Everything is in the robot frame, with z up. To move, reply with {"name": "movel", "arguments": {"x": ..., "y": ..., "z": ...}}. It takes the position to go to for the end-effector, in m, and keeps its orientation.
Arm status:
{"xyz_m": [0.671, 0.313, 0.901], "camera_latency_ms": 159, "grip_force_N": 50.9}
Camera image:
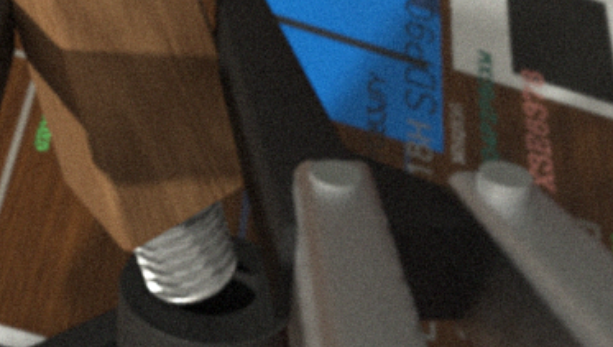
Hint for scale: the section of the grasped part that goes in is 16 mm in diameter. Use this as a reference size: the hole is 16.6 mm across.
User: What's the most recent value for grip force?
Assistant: 50.9 N
